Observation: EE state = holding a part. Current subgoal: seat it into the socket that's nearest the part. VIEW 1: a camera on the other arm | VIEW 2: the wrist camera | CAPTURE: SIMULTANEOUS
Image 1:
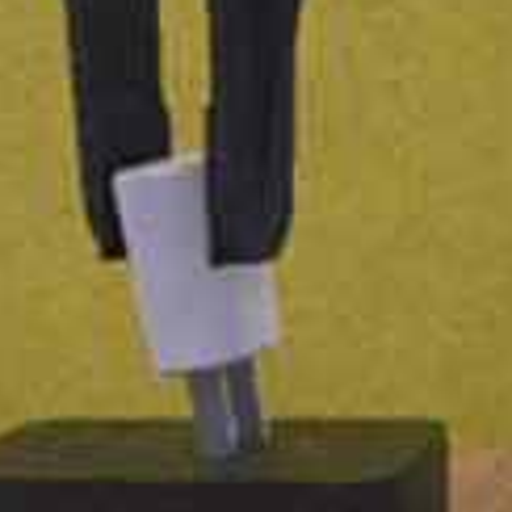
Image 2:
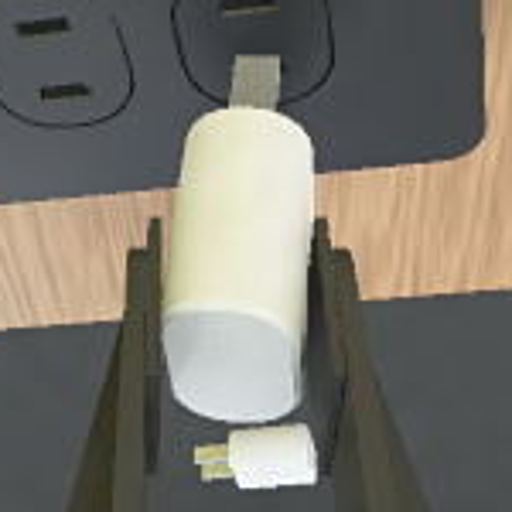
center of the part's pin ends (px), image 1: (236, 447)
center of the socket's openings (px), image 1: (255, 440)
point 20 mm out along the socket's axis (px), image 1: (245, 322)
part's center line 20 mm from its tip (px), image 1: (213, 328)
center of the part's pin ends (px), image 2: (261, 88)
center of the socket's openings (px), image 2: (253, 38)
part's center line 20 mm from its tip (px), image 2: (249, 196)
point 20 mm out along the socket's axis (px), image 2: (254, 140)
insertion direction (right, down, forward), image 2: [0.04, -0.67, 0.74]
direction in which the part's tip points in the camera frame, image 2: [0.13, -0.71, 0.69]
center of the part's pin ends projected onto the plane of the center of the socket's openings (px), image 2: (261, 84)
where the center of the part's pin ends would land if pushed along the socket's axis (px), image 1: (236, 452)

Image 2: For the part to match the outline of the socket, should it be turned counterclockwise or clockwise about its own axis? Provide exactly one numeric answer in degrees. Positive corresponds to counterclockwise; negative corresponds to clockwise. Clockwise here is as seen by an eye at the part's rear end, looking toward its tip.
4.8

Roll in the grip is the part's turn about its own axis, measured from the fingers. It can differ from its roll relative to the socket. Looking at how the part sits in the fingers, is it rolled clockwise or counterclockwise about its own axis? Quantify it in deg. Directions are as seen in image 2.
6.6 degrees counterclockwise

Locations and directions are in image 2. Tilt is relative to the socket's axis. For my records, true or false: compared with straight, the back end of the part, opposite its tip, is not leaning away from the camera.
False

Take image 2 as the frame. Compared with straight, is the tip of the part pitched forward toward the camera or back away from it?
The tip is pitched forward toward the camera.

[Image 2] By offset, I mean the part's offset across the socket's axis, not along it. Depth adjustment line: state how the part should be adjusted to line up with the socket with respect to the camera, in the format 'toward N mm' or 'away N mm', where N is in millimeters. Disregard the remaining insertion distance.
toward 9.0 mm

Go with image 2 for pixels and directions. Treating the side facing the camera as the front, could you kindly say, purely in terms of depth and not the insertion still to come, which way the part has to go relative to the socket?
Toward the front

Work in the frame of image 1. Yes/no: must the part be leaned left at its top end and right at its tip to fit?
no
